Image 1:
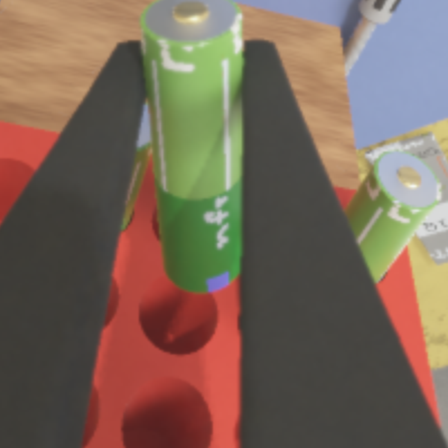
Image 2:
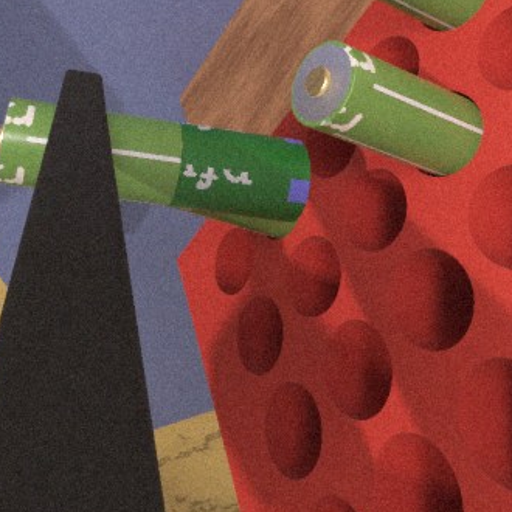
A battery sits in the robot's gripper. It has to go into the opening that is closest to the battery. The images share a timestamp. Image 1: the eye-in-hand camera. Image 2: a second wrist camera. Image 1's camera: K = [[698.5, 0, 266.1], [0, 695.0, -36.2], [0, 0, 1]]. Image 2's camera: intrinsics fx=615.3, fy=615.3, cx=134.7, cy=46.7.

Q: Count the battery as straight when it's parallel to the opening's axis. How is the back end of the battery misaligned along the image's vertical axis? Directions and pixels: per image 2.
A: Tilted down

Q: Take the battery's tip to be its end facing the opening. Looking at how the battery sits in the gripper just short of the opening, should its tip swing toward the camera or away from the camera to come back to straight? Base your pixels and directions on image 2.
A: Its tip should swing 16° away from the camera.

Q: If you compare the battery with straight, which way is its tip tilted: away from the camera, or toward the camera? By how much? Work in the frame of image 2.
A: Toward the camera, 16 degrees

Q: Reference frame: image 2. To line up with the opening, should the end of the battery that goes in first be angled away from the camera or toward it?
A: away
